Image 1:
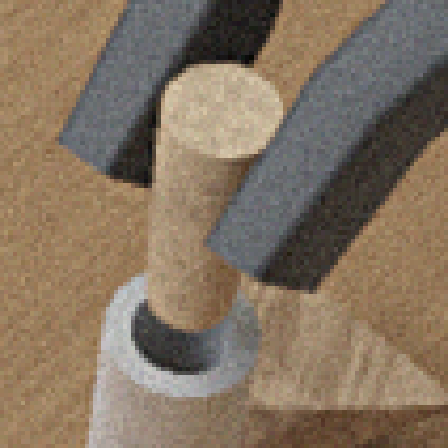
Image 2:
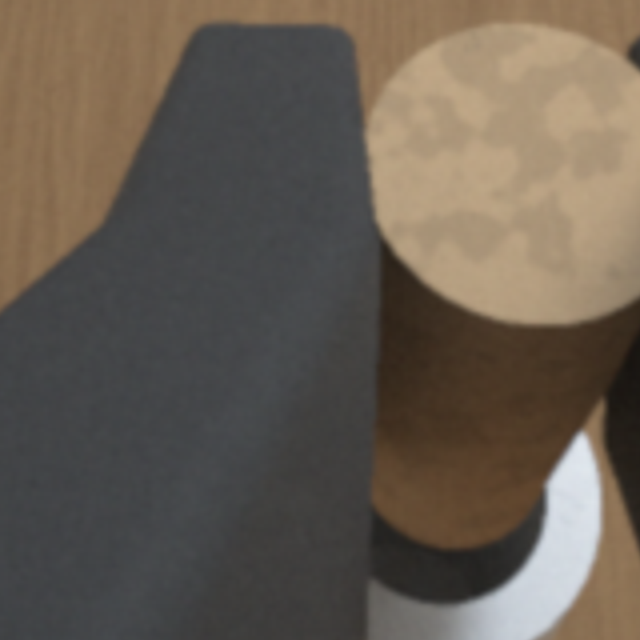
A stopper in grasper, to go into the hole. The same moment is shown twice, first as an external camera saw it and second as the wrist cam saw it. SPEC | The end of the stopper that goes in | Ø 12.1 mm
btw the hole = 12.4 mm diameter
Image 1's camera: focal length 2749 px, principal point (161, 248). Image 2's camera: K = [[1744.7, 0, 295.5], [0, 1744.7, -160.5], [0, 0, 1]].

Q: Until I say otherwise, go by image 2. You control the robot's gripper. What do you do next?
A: It's lined up and straight, so slide it straight in.
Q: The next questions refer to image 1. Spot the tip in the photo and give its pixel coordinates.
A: (190, 293)
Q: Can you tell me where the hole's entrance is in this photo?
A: (182, 331)
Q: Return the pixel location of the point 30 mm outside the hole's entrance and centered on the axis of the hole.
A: (211, 168)
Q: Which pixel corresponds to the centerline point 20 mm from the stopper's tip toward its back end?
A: (209, 184)
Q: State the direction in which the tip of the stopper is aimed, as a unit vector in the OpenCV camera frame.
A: [-0.10, 0.60, 0.79]
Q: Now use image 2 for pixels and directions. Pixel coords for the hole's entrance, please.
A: (438, 490)
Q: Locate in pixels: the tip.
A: (450, 448)
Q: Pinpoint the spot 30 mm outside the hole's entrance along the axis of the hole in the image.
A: (500, 269)
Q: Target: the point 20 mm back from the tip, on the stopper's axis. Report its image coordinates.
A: (492, 296)
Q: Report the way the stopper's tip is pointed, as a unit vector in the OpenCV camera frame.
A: [-0.02, 0.61, 0.79]
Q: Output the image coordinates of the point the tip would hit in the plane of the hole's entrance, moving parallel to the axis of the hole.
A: (438, 491)
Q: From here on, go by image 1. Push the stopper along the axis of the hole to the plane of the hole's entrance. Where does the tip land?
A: (183, 330)
